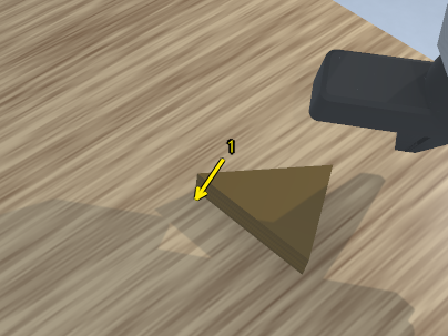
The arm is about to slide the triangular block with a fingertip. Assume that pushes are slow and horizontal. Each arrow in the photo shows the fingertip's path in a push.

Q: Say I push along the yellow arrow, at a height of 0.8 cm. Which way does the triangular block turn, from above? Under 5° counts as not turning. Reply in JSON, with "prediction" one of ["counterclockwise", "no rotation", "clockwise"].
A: {"prediction": "counterclockwise"}

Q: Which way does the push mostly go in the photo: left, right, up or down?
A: down

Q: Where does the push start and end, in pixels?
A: From (222, 160) to (196, 198)
